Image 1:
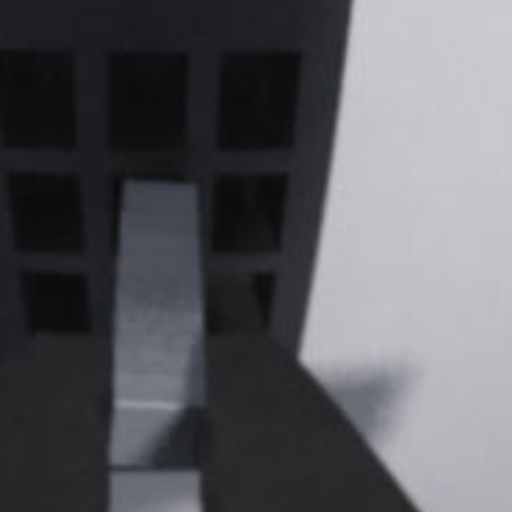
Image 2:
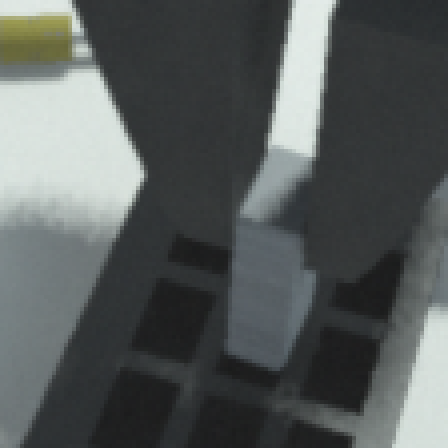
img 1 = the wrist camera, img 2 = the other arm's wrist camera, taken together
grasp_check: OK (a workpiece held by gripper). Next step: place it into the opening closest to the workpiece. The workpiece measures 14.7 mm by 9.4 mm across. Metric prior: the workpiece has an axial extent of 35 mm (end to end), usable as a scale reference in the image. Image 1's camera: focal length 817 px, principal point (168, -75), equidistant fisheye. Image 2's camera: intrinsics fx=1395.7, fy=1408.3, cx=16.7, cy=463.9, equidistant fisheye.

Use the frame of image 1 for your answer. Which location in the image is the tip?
(155, 219)
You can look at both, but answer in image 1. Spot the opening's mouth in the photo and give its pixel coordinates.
(147, 216)
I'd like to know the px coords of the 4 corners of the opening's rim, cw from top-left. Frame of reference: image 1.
(108, 173), (185, 174), (183, 255), (112, 255)
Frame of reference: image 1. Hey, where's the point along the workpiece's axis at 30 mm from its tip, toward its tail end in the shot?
(154, 401)
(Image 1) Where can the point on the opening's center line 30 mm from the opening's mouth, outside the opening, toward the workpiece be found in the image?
(145, 383)
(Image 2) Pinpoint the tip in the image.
(269, 328)
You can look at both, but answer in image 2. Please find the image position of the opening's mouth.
(257, 344)
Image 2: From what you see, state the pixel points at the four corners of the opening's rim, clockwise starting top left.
(240, 300), (300, 317), (275, 390), (213, 372)
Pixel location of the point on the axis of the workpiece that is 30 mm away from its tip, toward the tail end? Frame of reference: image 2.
(282, 211)
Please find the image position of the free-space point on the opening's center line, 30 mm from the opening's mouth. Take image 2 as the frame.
(274, 219)
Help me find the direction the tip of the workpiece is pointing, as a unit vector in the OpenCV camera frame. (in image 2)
[0.08, 0.48, 0.87]
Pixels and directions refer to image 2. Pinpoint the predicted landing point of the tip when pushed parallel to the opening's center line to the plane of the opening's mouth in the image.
(267, 338)
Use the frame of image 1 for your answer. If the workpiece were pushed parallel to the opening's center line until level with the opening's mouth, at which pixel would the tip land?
(155, 207)
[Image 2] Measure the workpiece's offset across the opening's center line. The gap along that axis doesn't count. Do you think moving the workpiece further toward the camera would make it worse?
No
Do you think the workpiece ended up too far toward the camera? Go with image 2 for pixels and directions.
No
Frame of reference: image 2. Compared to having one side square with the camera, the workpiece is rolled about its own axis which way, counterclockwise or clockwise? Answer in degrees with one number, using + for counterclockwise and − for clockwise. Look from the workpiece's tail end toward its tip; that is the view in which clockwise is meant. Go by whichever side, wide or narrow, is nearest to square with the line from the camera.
-15
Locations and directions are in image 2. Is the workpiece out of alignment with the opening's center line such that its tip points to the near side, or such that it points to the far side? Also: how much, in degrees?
far side, 4 degrees
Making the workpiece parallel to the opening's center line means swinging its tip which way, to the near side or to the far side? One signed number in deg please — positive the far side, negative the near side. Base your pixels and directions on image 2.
-4
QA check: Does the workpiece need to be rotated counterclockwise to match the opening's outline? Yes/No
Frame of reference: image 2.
Yes
